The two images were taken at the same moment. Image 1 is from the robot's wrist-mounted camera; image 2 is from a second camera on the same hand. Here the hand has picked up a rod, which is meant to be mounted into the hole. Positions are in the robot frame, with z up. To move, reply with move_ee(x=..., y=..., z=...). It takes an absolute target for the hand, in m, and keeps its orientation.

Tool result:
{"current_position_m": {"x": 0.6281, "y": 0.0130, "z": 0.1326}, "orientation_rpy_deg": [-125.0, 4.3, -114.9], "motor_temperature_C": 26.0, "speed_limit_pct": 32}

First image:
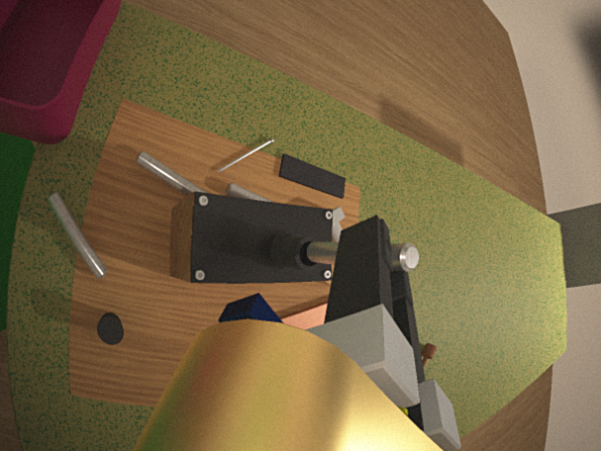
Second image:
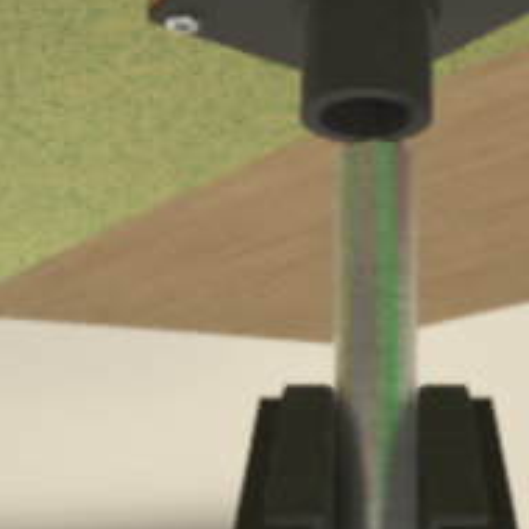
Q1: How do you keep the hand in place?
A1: move_ee(x=0.6281, y=0.0130, z=0.1326)
